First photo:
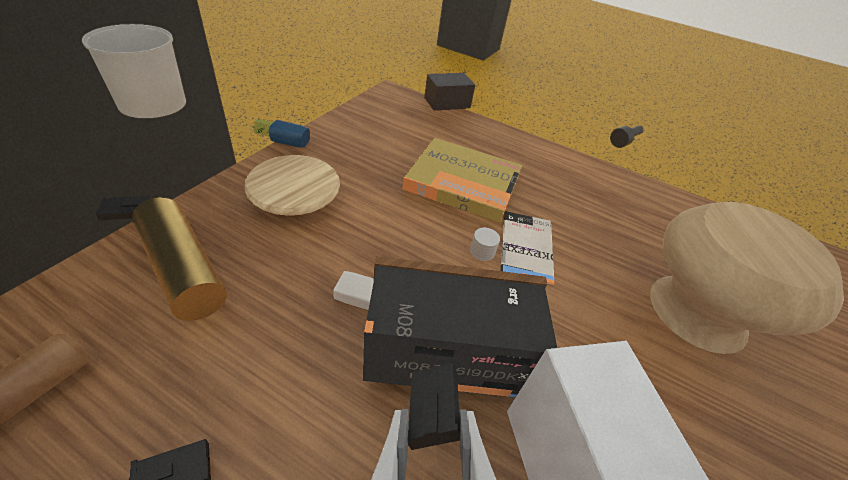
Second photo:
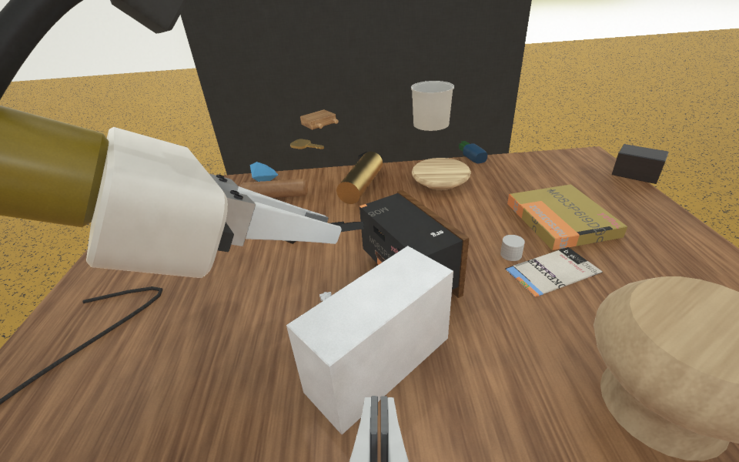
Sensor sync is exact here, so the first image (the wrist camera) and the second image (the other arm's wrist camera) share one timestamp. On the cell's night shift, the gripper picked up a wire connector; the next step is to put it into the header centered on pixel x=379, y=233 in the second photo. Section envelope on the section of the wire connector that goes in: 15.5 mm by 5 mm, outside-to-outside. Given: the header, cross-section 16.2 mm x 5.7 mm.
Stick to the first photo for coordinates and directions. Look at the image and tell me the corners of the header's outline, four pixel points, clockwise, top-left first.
x=415, y=345, x=455, y=350, x=452, y=357, x=414, y=353

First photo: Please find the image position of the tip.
x=434, y=371

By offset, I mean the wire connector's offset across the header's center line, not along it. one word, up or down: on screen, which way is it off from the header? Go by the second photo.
up

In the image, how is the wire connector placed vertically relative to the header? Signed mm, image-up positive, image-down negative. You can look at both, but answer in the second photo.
+10.5 mm

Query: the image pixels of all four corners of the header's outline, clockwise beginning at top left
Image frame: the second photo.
x=373, y=225, x=384, y=235, x=385, y=242, x=373, y=231

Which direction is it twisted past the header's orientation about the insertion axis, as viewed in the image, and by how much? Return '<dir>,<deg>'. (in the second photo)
counterclockwise,28.2

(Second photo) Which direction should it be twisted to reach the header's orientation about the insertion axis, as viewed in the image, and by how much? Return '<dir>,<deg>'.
clockwise,28.2

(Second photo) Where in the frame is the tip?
x=358, y=225

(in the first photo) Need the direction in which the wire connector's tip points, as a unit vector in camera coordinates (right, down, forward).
[0.03, -0.51, 0.86]

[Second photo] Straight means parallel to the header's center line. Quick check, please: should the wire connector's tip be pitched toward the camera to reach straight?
Yes

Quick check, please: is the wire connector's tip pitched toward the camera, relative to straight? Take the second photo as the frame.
No

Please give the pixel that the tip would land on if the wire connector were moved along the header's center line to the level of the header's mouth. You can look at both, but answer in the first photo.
x=435, y=334

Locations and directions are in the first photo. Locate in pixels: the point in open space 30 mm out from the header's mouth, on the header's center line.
x=431, y=426

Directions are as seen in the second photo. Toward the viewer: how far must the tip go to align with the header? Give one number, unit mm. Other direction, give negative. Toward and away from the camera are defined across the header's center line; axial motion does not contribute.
-6.7

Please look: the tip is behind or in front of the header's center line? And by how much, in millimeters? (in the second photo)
6.7 mm in front

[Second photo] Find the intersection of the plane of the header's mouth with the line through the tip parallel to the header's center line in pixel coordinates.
x=377, y=218

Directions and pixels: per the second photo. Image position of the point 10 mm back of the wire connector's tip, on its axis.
x=345, y=226

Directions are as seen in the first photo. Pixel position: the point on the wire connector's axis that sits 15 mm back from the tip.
x=434, y=407

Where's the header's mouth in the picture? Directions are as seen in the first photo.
x=434, y=351

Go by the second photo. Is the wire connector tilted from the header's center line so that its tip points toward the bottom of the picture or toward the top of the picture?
Down

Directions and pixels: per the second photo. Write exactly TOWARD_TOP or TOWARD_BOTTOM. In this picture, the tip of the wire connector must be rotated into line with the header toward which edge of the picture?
TOWARD_TOP

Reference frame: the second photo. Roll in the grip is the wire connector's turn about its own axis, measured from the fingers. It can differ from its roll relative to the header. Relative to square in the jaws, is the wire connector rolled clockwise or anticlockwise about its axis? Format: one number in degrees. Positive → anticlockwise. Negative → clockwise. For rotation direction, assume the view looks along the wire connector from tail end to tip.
20.1

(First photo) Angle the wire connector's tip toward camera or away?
toward
